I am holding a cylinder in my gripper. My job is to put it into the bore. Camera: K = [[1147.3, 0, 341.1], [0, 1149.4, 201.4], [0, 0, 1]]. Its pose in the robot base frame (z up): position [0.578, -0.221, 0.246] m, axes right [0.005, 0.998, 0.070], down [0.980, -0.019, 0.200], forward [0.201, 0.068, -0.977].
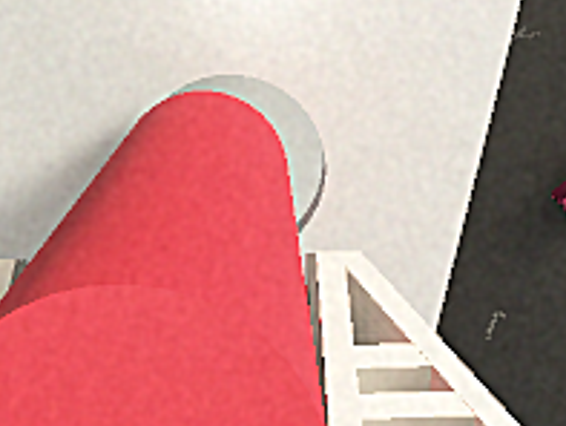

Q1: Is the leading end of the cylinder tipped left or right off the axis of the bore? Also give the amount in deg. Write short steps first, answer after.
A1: Leading end at (204, 174)
50 mm back along its center line: (183, 255)
If it were straight, that would be at (183, 254)
The difference has a component of 0.1 px right
At about 9.07 px/mm, that's 0.1 / 9.07 = 0.0 mm
Its rear end leans asin(0.0 / 50) = 0° that way
=> 0°
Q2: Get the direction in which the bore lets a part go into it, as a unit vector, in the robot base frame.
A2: [0.00, 0.00, -1.00]
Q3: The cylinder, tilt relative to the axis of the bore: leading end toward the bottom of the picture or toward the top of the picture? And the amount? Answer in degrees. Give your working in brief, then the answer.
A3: Leading end at (204, 174)
50 mm back along its center line: (183, 255)
If it were straight, that would be at (183, 254)
The difference has a component of 1.1 px toward the bottom of the picture
At about 8.76 px/mm, that's 1.1 / 8.76 = 0.1 mm
Its rear end leans asin(0.1 / 50) = 0° that way
=> 0°
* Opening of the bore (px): (231, 169)
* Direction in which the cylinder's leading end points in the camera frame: [-0.07, -0.20, 0.98]
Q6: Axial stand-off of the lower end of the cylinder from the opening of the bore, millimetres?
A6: Can't tell exactly from nearly end-on: probably 0 to 13 mm. A look from the side would help.
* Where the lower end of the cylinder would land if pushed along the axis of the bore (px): (205, 171)
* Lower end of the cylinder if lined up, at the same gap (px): (230, 172)
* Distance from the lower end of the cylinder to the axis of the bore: 4.0 mm
